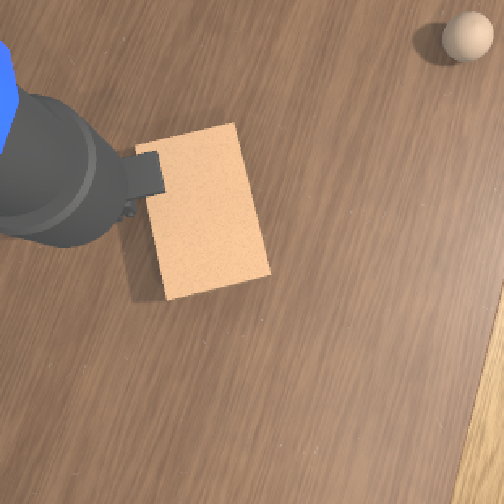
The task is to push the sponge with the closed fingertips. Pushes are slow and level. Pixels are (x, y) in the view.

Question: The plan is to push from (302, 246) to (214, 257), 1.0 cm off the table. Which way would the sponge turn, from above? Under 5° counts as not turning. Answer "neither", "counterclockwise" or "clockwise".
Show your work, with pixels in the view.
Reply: In the view, it goes mostly left.
The center of mass is at (204, 212).
The push's line passes below the center of mass.
Pushing left, below the center of mass, turns it clockwise.
Answer: clockwise
